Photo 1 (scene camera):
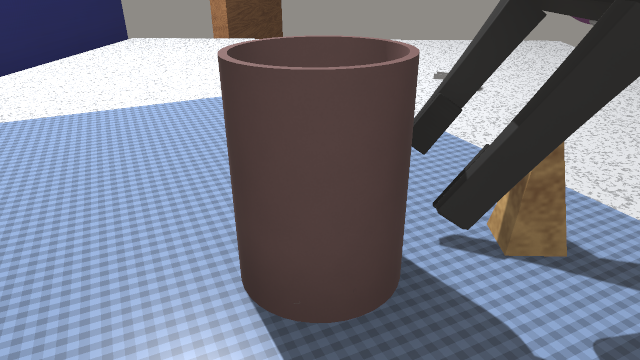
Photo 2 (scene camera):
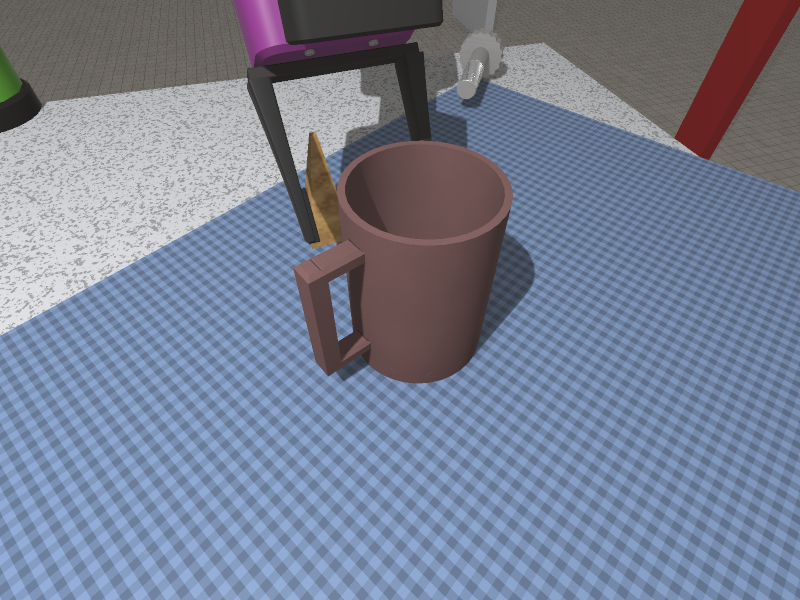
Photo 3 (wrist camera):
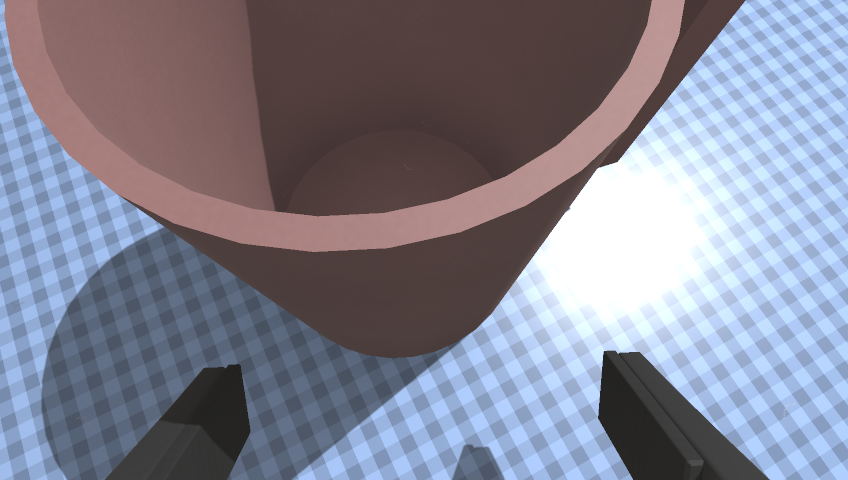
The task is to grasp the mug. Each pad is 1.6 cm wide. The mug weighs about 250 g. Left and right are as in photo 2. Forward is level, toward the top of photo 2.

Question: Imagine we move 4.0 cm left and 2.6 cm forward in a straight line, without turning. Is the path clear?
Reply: Yes.
